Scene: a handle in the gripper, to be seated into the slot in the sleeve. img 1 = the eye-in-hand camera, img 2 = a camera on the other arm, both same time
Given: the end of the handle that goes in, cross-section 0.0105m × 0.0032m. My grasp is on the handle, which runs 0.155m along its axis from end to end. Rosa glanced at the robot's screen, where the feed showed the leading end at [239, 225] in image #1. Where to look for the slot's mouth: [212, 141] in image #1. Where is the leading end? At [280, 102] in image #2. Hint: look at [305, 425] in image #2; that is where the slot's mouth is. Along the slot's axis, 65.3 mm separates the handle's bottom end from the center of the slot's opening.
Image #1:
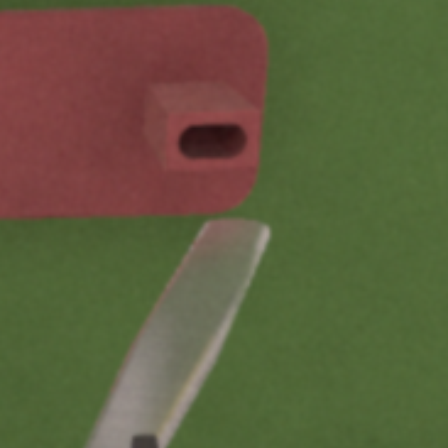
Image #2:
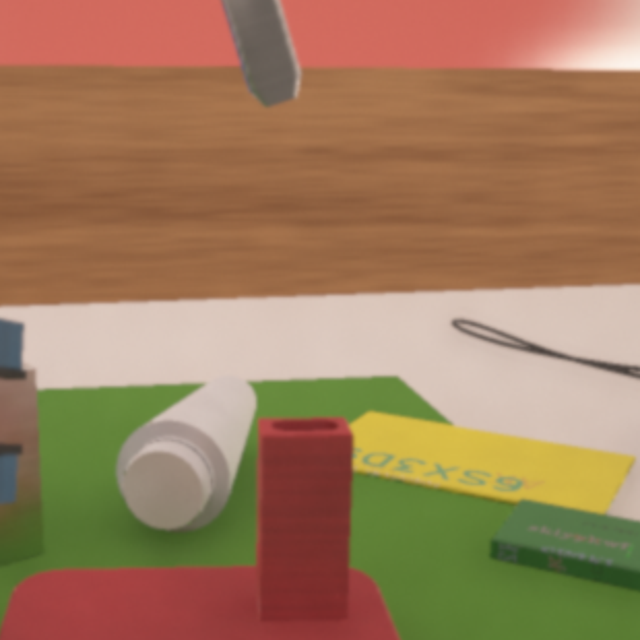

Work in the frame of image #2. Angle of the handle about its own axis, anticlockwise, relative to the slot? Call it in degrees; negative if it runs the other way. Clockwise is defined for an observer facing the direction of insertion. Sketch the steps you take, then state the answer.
Across its leading end, its midline runs from [265, 107] to [296, 97]
Matched to the slot, that would run from [265, 107] to [296, 97]
So it's rolled about 0°
=> 0
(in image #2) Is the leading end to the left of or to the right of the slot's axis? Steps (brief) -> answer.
Leading end at [280, 102], slot at [305, 425]
Gap along the axis ≈ 65.3 mm
Pushed straight in, it lands at [275, 427]
Its miss has a component of 29.6 px to the left
Scale that way ≈ 4.82 px/mm
Offset = 29.6 / 4.82 = 6.1 mm
=> Left
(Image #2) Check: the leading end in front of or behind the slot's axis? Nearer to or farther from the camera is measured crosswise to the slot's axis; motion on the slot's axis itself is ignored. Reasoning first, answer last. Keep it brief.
Image #2: leading end at [280, 102], slot at [305, 425]
Image #1: leading end at [239, 225], slot at [212, 141]
Let g be the gap along the axis, d the offset away from image #2's camera, and s the offset to the right in image #2
s ≈ -6.1 mm
In image #2 it looks 61.4 mm out along the axis: 0.95 g + 0.32 d = 61.4
In image #1 it looks -5.1 mm across the axis (right is positive): 0.76 d + 0.64 s = -5.1
Solving: g = 65.2 mm, d = -1.6 mm
=> In front
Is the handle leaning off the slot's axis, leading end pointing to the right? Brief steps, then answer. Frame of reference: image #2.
Leading end at [280, 102]
10 mm back along its center line: [265, 50]
If it were straight, that would be at [281, 48]
The difference has a component of 16.2 px to the left
At about 5.31 px/mm, that's 16.2 / 5.31 = 3.1 mm
Its rear end leans asin(3.1 / 10) = 18° that way, so its leading end points to the right
=> Yes
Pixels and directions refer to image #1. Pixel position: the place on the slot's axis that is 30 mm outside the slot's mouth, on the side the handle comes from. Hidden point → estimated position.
[238, 172]
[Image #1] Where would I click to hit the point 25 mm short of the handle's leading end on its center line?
[215, 271]
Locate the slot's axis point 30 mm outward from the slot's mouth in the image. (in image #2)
[308, 283]
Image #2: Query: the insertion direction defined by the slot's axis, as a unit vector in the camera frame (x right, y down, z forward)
[0.00, 0.97, 0.25]
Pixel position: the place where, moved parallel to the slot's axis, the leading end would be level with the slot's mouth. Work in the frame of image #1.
[182, 146]
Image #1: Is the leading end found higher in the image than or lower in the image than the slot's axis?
Lower
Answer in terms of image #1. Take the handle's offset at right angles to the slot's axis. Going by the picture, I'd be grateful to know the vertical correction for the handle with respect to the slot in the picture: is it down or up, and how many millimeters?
Up, 0.9 mm
